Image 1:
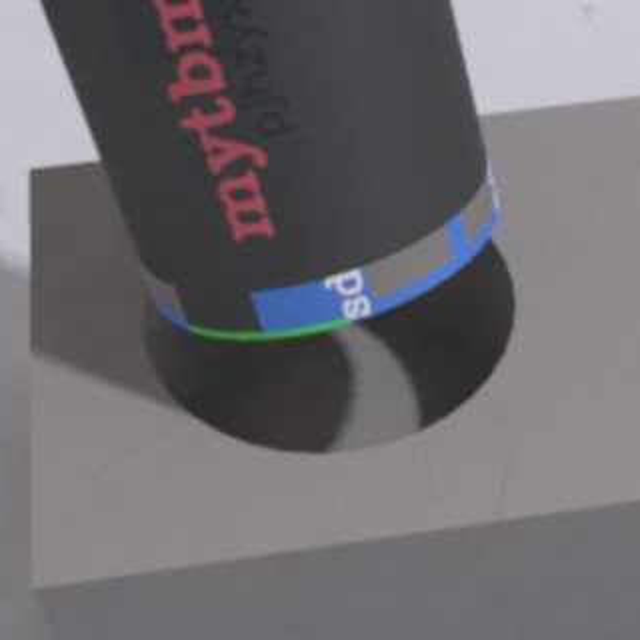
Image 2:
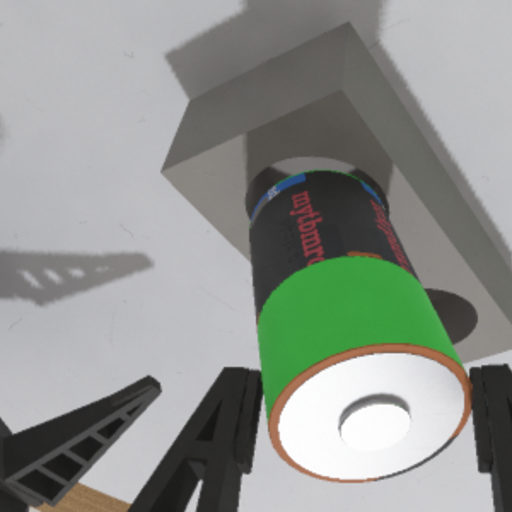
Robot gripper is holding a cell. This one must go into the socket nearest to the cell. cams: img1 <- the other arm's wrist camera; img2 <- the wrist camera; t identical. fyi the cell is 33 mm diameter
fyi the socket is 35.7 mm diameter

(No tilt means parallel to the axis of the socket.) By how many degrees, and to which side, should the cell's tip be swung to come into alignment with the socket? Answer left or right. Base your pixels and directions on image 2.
11 degrees, right
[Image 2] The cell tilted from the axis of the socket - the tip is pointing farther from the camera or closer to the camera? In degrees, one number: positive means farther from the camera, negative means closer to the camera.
19
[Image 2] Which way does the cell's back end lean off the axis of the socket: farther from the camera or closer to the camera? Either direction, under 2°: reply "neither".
closer
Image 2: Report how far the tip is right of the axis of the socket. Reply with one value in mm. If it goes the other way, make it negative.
1.0
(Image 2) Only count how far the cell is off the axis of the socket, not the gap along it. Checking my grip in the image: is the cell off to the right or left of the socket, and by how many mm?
Right, 1.0 mm
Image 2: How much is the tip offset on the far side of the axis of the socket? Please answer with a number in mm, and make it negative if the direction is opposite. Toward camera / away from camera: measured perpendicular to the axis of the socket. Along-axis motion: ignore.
-0.3
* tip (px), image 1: (326, 246)
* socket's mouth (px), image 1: (330, 305)
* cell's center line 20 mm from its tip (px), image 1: (263, 41)
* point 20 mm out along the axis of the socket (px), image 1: (309, 148)
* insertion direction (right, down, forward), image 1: [0.00, 0.59, 0.81]
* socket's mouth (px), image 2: (316, 211)
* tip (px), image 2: (318, 232)
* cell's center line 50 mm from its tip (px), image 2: (360, 376)
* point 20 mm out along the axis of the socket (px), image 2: (309, 275)
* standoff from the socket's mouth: 7.0 mm
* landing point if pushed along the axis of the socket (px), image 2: (320, 210)
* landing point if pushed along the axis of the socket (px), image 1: (332, 297)
